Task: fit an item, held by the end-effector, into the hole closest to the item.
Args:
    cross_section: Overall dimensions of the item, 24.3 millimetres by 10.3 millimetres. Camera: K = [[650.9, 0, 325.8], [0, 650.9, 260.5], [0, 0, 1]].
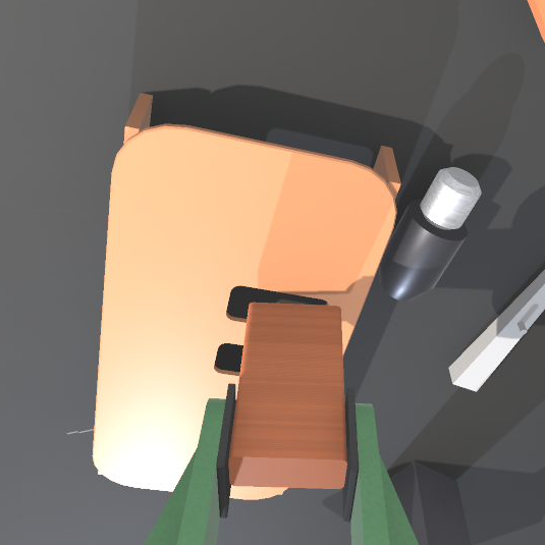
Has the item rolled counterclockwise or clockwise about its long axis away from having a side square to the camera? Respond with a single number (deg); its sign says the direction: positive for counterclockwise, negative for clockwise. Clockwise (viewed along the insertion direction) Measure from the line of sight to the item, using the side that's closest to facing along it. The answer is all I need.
0
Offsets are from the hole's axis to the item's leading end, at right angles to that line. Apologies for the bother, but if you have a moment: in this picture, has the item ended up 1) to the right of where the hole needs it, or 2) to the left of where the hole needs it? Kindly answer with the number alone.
1
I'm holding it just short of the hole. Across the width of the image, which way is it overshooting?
To the right.
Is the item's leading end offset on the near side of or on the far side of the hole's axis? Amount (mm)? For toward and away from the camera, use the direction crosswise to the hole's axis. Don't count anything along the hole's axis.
1 mm to the near side
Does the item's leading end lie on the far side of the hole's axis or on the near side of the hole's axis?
near side
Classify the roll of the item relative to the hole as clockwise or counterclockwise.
counterclockwise
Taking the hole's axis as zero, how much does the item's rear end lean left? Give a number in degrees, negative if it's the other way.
2
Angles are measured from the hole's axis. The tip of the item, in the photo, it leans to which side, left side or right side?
right
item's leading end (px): x=294, y=318
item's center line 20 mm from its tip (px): x=292, y=374
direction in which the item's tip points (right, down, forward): [-0.01, -0.61, 0.79]
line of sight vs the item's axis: 43°
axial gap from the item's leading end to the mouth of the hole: 5 mm
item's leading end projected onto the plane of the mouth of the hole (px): x=294, y=306
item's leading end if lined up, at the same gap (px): x=277, y=322
